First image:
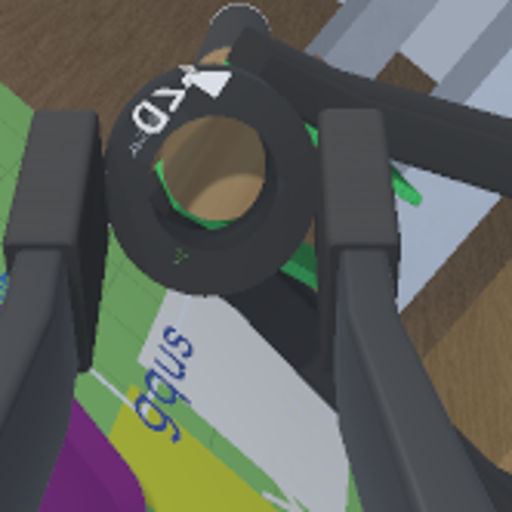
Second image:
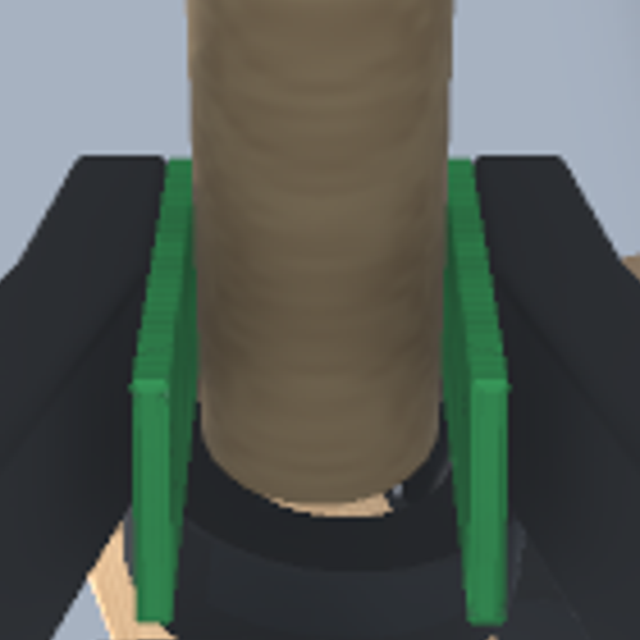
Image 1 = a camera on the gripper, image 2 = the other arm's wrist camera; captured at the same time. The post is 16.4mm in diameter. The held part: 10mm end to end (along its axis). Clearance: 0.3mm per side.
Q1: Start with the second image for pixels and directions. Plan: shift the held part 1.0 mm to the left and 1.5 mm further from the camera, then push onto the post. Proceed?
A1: Not yet. That move goes the wrong way. Tilt the held part's back end 5.3° to the right and 7.5° further from the camera, pivoting on its leading end. Move the held part 1.0 mm to the left and 1.5 mm nearer to the camera. Then push it straight on.
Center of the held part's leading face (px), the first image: (205, 166)
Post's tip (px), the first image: (218, 161)
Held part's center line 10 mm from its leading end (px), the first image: (213, 183)
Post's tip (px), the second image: (320, 414)
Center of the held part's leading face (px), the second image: (333, 434)
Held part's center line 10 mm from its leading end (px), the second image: (320, 546)
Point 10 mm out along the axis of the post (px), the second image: (320, 516)
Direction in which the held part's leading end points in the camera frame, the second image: [0.09, -0.90, -0.42]
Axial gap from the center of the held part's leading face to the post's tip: 3.5 mm
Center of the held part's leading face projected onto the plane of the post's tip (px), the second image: (334, 399)
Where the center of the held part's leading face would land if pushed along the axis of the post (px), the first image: (206, 161)
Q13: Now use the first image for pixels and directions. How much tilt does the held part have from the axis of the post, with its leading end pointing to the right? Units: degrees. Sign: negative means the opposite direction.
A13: -9.2
